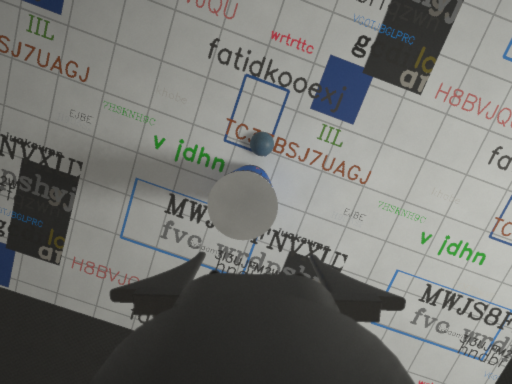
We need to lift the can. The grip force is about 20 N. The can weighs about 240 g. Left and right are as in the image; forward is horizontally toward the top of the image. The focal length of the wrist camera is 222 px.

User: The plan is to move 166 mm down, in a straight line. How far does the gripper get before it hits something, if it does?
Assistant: About 75 mm
